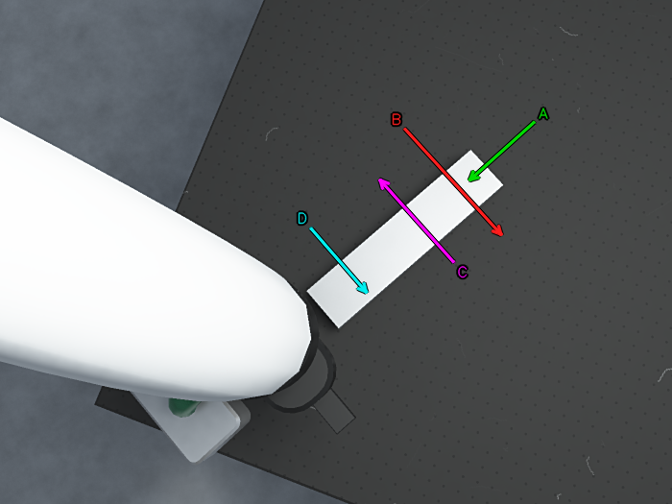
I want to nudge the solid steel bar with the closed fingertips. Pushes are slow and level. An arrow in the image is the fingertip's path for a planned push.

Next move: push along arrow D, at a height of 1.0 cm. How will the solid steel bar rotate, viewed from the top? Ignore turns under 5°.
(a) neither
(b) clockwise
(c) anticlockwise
c
